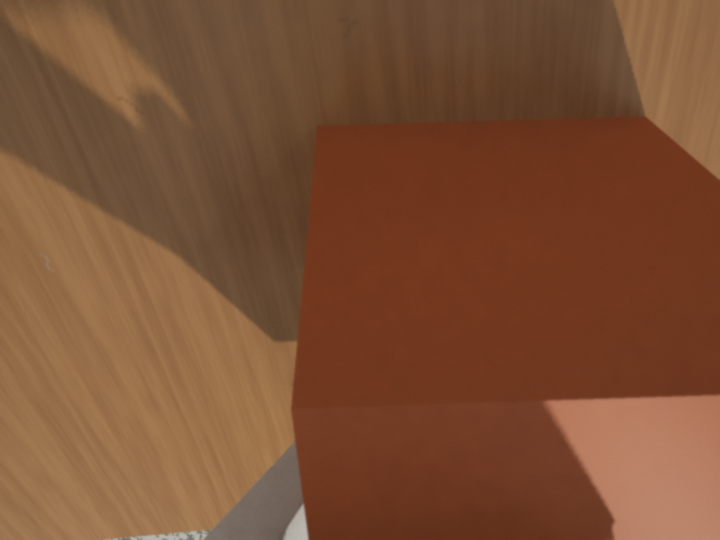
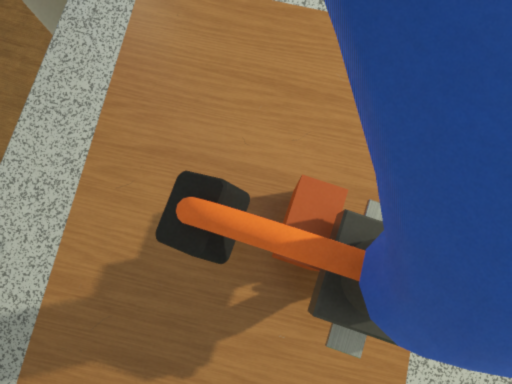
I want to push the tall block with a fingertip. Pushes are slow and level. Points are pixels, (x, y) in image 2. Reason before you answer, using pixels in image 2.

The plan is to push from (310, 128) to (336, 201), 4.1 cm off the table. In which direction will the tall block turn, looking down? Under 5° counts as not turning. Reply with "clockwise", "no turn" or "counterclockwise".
Center of mass: (306, 226)
Looking along the push, its line passes 2.4 cm left of the center of mass.
Pushing on the left turns it clockwise.
Answer: clockwise
